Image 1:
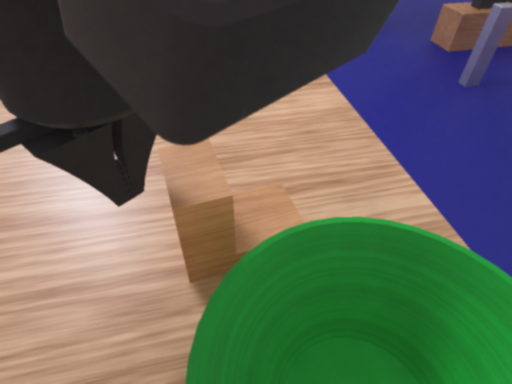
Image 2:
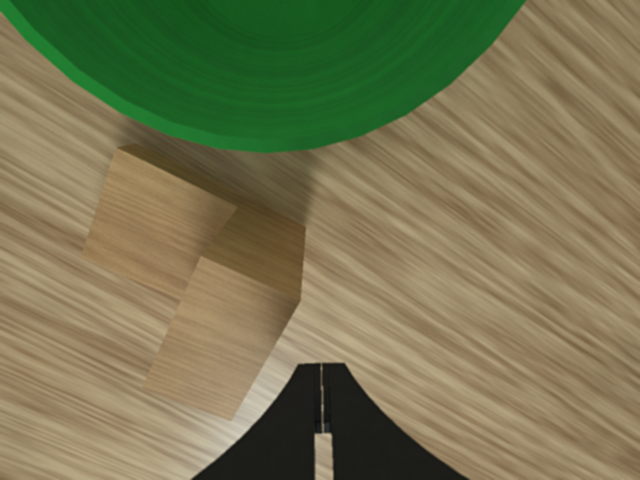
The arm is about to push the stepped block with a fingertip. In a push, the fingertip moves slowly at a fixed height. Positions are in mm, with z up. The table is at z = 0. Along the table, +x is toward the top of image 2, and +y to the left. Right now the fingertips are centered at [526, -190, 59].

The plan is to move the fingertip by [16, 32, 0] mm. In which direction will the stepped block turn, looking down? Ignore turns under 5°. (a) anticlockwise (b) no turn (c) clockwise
b

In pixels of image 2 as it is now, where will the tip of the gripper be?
[226, 329]
